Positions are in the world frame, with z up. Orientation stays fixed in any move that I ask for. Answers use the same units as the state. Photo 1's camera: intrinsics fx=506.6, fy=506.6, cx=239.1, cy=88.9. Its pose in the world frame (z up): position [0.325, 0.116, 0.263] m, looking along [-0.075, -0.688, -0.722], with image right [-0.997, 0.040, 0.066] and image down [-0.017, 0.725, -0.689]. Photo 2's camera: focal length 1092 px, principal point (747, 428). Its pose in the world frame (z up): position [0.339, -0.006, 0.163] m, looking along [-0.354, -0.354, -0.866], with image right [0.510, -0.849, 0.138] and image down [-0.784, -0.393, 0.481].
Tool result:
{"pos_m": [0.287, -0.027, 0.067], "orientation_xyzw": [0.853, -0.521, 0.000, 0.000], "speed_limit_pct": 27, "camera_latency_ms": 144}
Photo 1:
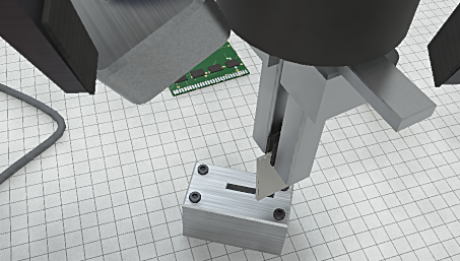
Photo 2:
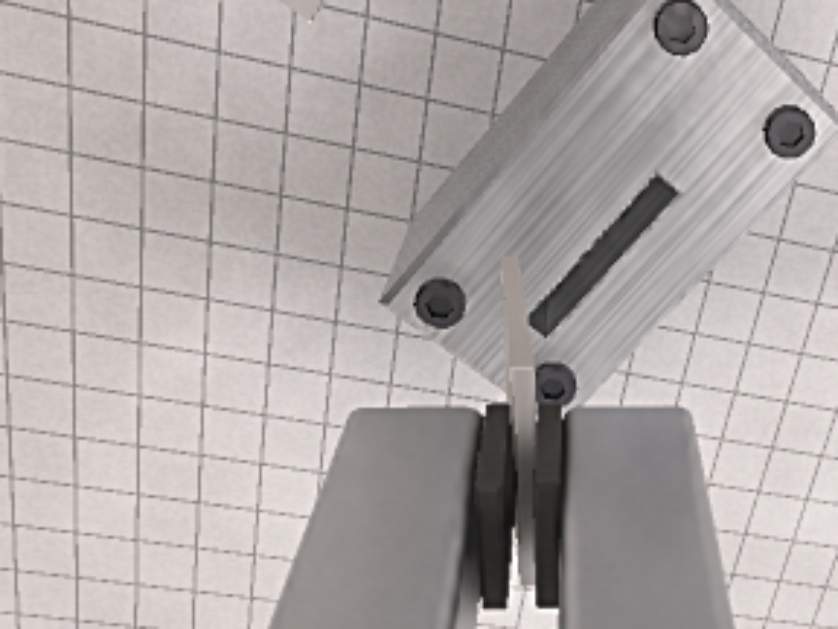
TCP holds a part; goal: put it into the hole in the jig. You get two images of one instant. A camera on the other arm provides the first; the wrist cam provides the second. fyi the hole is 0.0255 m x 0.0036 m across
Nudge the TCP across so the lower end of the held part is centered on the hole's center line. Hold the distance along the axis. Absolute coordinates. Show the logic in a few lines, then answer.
Now at [0.287, -0.027, 0.067]
Move by [0.013, -0.005, 0.000]
x: 0.287 + 0.013 = 0.300
y: -0.027 - 0.005 = -0.032
z: 0.067 + 0.000 = 0.067
=> [0.300, -0.032, 0.067]
